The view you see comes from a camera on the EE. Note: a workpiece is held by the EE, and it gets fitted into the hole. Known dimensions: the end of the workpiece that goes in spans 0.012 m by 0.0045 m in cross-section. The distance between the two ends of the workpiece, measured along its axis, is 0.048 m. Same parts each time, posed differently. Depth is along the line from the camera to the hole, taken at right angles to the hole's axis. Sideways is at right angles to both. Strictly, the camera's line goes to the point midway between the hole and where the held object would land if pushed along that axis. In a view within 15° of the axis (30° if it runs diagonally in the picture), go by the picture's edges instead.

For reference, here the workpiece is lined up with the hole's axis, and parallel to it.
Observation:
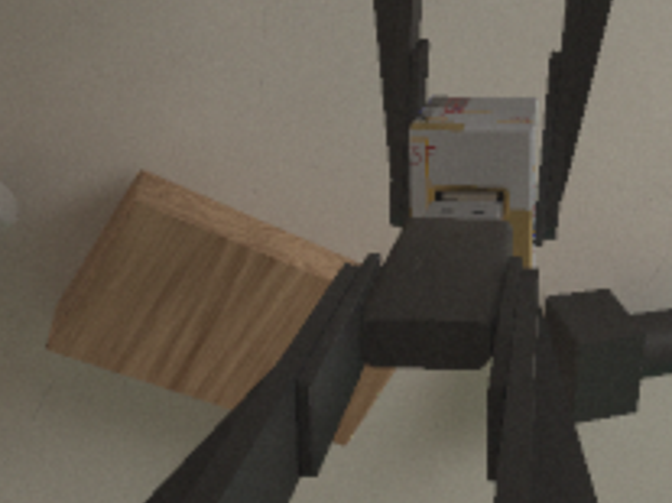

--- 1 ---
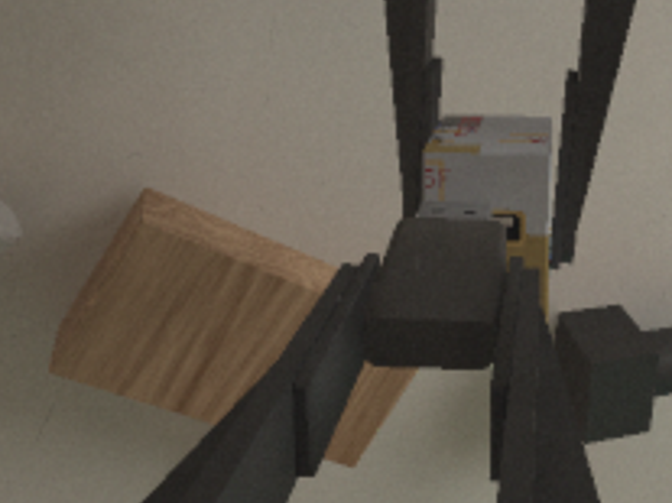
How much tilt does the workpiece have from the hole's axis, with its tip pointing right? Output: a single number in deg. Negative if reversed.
-3
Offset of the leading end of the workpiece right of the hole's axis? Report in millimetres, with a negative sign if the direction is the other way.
-5.4
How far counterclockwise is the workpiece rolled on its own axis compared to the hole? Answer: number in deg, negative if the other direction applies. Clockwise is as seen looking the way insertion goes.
-2
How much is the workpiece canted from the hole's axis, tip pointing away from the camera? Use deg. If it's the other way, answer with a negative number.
1

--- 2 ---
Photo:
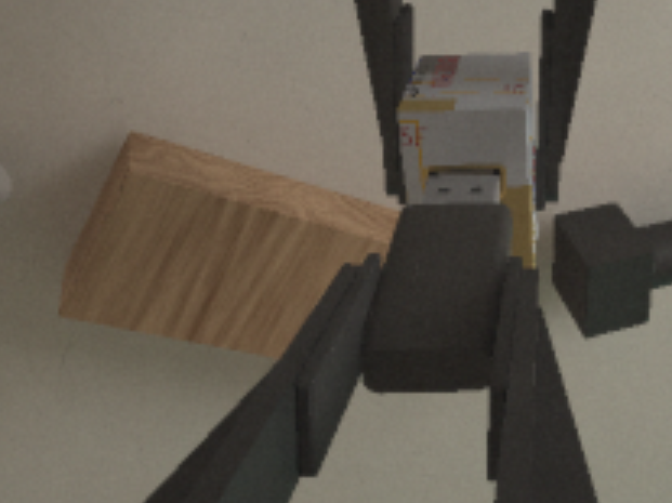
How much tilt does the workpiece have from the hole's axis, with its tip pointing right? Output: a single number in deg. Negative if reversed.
0
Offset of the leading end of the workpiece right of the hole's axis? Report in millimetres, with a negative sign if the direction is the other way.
-0.1
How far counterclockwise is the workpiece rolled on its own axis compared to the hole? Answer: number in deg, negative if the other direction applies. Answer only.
0
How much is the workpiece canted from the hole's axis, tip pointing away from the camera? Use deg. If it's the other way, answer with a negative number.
0

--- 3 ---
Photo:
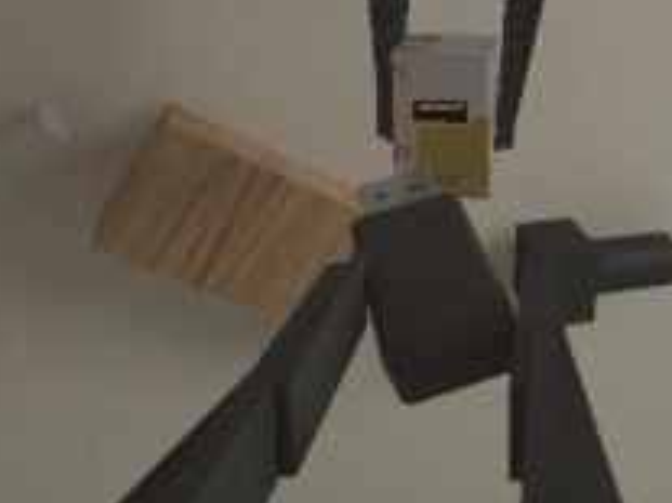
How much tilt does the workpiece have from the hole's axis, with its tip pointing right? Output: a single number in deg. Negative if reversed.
-19
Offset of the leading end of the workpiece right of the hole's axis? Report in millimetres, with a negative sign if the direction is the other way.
-1.1
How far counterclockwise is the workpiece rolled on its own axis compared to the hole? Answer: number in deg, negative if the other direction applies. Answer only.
11
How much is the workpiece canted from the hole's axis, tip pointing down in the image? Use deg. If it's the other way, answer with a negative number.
-11

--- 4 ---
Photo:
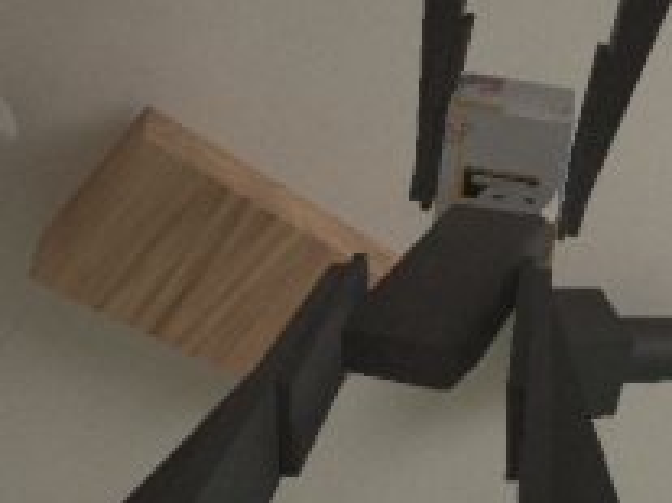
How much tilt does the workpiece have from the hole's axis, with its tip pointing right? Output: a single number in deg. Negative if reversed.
15
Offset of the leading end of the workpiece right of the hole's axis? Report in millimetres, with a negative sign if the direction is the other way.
4.6
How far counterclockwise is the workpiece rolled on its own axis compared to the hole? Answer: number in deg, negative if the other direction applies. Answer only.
8
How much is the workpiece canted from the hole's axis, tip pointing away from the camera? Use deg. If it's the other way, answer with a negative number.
-9

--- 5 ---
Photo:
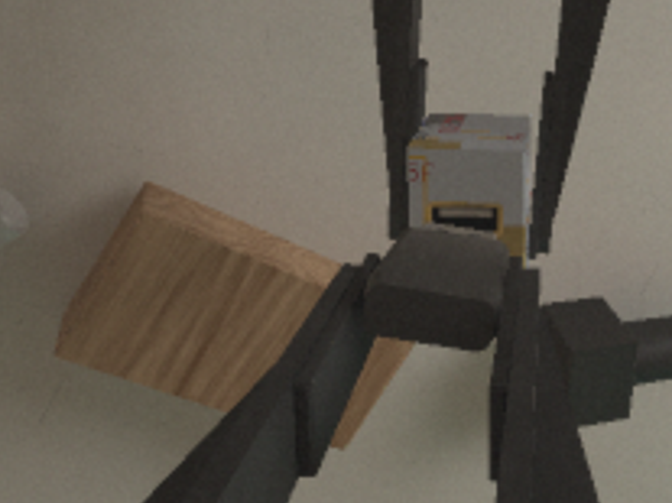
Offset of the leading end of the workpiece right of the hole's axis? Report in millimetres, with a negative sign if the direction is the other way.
0.0
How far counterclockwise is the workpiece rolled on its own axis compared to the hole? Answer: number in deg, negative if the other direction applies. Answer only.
-9
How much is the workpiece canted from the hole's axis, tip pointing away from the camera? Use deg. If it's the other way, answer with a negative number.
10

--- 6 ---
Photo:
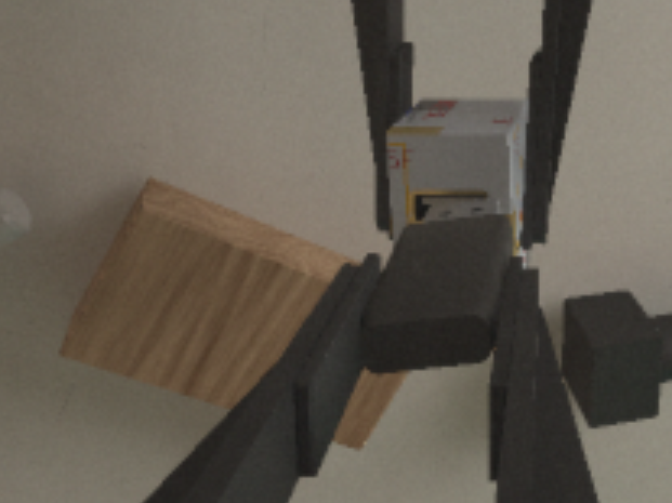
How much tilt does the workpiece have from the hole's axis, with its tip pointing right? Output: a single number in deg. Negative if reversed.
-3
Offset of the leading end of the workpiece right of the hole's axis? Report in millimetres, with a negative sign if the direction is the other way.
3.0
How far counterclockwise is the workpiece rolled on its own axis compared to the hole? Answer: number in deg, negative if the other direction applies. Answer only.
6
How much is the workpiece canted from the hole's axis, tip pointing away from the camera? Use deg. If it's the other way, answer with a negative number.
2

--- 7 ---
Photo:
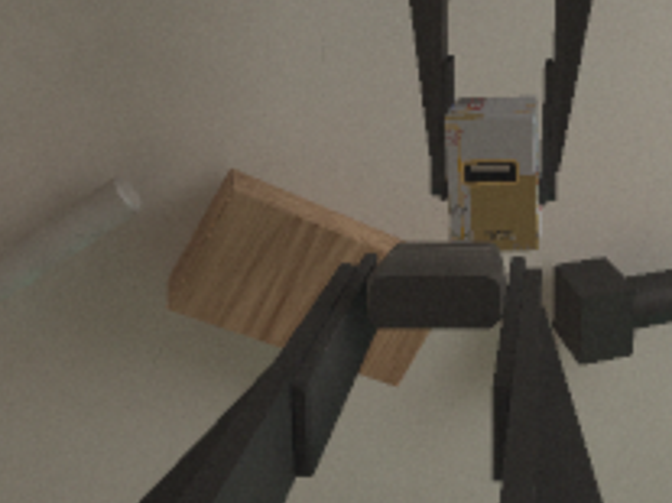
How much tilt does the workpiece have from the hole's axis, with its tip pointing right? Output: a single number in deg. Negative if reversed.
-1
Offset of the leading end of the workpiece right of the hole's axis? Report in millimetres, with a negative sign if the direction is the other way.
-2.8
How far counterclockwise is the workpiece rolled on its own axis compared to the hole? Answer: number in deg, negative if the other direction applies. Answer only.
-3
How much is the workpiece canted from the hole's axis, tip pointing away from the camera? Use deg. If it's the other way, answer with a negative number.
14
